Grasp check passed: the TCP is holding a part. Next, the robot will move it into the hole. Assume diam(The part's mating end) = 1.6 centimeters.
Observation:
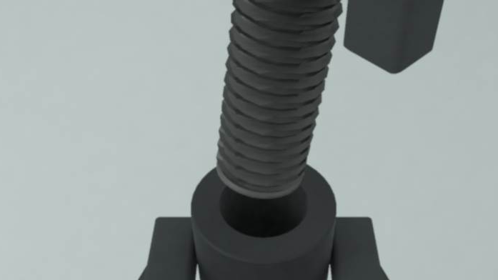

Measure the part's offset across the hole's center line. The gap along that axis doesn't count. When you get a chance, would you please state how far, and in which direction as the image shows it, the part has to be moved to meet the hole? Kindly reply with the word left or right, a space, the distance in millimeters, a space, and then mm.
right 0.7 mm
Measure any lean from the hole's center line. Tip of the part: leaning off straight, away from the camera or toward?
Toward
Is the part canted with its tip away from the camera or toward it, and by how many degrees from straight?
Tip toward the camera, 6°
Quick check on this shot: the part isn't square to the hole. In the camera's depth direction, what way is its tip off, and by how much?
Toward the camera, 6°
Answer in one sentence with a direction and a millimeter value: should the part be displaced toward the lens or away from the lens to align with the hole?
It should be displaced 0.6 mm away from the lens.
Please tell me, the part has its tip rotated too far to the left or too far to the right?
Too far to the left.
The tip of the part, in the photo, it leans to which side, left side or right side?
left
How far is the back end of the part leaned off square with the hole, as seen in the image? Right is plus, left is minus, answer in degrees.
8°
